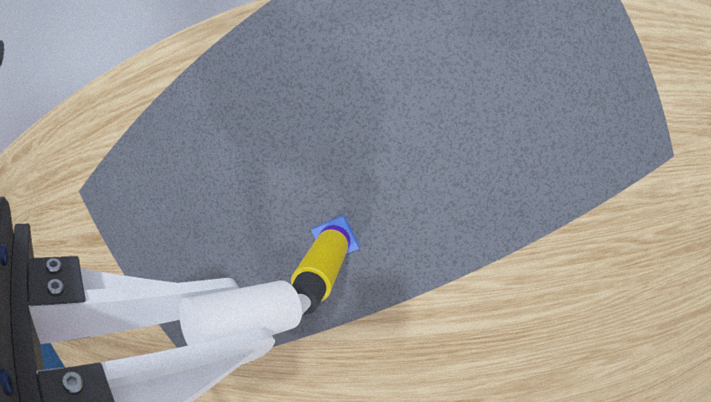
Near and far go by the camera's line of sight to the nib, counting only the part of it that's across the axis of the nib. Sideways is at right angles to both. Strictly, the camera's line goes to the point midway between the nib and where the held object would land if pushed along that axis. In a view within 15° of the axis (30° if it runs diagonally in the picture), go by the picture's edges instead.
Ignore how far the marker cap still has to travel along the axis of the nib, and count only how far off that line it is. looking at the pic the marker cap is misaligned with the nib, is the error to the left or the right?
to the left

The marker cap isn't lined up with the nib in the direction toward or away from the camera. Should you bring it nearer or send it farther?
Farther

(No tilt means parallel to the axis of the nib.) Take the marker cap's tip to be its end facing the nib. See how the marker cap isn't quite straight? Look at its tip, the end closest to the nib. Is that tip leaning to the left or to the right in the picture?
Right

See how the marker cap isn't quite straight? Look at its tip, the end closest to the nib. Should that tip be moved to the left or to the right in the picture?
Left

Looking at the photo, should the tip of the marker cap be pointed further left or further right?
It should be pointed further left.
